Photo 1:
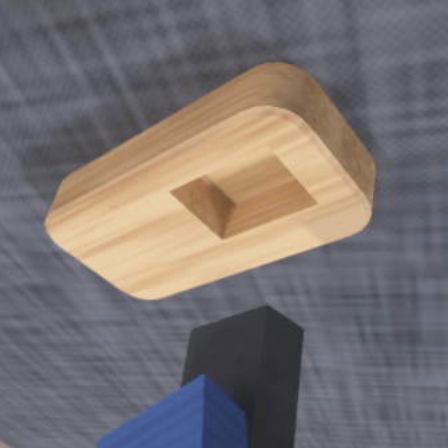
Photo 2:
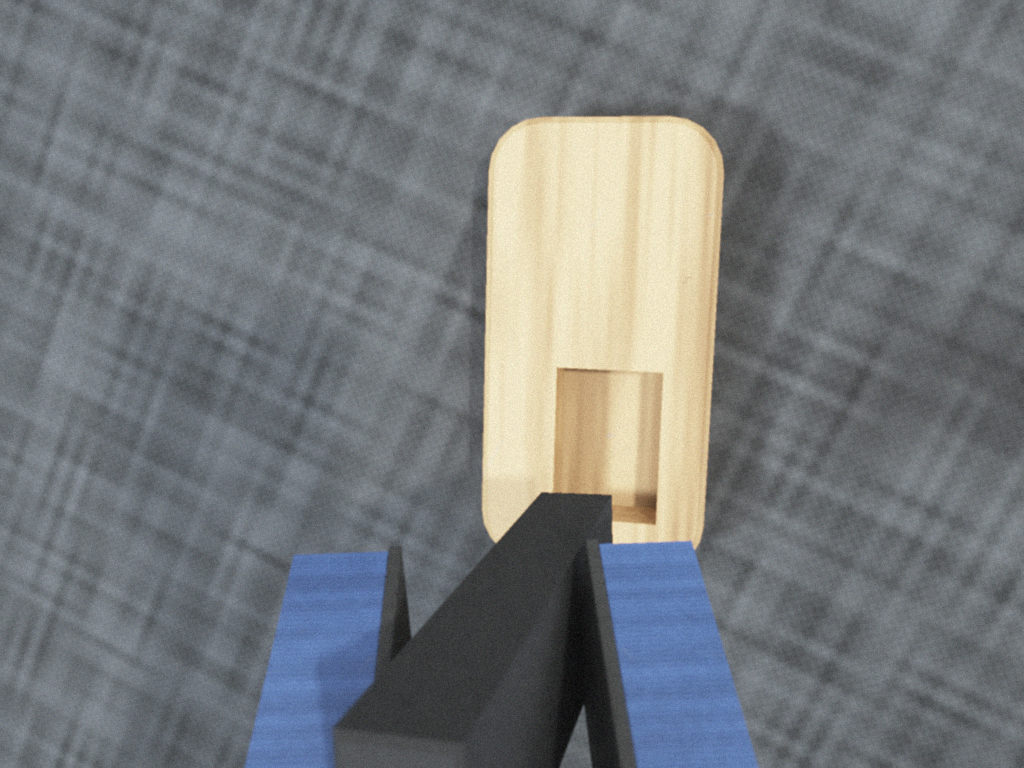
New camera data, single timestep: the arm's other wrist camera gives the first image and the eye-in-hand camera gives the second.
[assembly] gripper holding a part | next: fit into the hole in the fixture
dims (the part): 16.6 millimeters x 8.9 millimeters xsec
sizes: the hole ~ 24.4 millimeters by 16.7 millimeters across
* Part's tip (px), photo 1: (246, 326)
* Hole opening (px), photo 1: (242, 197)
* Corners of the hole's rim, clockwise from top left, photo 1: (168, 191), (266, 144), (318, 203), (222, 240)
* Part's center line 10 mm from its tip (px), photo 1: (238, 384)
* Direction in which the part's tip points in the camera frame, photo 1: [0.12, -0.88, 0.46]
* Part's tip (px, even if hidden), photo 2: (578, 556)
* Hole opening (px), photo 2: (606, 446)
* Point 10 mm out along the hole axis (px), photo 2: (600, 460)
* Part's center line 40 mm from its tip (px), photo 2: (486, 715)
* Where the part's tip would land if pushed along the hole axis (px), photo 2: (602, 491)
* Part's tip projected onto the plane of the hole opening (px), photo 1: (274, 185)
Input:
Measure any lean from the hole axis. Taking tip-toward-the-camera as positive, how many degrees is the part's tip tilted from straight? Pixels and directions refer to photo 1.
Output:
3 degrees
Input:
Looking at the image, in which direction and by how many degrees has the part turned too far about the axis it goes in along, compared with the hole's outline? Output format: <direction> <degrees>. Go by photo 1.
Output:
counterclockwise 3
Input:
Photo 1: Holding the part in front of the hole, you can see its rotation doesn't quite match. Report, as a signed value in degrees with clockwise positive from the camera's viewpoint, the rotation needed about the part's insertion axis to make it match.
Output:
+3 degrees
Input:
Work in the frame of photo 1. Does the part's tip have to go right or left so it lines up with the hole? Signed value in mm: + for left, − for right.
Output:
5.5
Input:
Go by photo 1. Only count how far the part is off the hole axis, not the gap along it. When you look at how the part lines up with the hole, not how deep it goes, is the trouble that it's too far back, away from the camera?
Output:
No
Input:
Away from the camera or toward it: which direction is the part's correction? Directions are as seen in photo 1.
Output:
Away from the camera.
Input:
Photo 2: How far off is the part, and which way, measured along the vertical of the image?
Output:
7.5 mm toward the bottom
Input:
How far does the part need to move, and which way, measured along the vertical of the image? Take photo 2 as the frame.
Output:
7.5 mm toward the top
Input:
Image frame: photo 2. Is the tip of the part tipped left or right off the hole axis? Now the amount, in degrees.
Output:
Right, 4°
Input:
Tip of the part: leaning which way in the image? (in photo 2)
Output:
Right
